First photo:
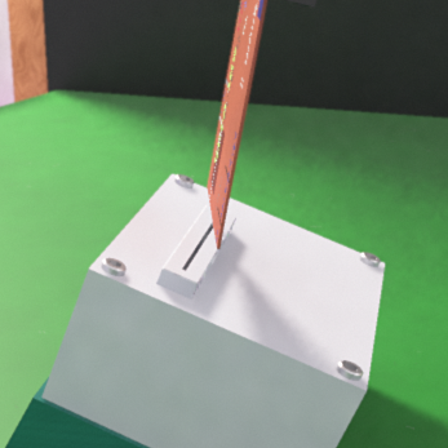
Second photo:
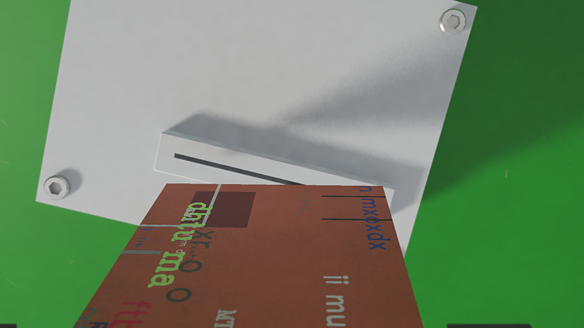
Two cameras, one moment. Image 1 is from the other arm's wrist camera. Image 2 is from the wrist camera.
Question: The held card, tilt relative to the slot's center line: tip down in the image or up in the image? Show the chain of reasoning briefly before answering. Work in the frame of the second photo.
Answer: Tip at (273, 185)
50 mm back along its center line: (252, 307)
If it were straight, that would be at (263, 251)
The difference has a component of 58.3 px down in the image
At about 5.88 px/mm, that's 58.3 / 5.88 = 9.9 mm
Its rear end leans asin(9.9 / 50) = 11° that way, so its tip points up in the image
Final answer: up
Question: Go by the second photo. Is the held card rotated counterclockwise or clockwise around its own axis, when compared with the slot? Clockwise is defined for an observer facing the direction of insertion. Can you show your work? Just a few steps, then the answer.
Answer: Across its tip, its midline runs from (172, 184) to (376, 187)
Matched to the slot, that would run from (173, 161) to (372, 209)
So it's rolled about 14° counterclockwise
Final answer: counterclockwise
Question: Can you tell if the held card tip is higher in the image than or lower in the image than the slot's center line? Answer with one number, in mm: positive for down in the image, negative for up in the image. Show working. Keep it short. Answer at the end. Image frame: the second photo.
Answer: Tip at (273, 185), slot at (274, 179)
Gap along the axis ≈ 8.0 mm
Pushed straight in, it lands at (275, 179)
Its miss has a component of 0.0 px up in the image
Scale that way ≈ 3.7 px/mm
Offset = 0.0 / 3.7 = 0.0 mm
Final answer: 0.0
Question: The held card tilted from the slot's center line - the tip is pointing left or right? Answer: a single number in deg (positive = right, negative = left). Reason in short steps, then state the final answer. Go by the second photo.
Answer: Tip at (273, 185)
50 mm back along its center line: (252, 307)
If it were straight, that would be at (263, 251)
The difference has a component of 12.3 px left
At about 6.18 px/mm, that's 12.3 / 6.18 = 2.0 mm
Its rear end leans asin(2.0 / 50) = 2° that way, so its tip points right
Final answer: 2
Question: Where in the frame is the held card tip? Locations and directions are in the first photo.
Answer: (212, 216)
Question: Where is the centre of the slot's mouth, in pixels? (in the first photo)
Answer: (202, 240)
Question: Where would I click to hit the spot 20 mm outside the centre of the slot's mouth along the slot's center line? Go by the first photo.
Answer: (228, 179)
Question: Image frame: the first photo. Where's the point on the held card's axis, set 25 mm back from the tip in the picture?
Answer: (228, 132)
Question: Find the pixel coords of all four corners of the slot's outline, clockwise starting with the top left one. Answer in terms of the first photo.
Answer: (216, 214), (220, 216), (186, 269), (182, 267)
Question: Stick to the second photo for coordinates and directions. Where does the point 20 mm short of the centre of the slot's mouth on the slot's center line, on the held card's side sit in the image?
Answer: (272, 196)
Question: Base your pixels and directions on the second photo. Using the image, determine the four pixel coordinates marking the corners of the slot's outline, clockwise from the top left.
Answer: (178, 153), (370, 200), (369, 204), (177, 158)
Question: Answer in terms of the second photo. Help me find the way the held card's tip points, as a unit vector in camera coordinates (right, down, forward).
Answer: [0.04, -0.35, 0.94]
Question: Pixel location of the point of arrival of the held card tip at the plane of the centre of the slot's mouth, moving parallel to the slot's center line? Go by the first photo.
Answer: (202, 240)
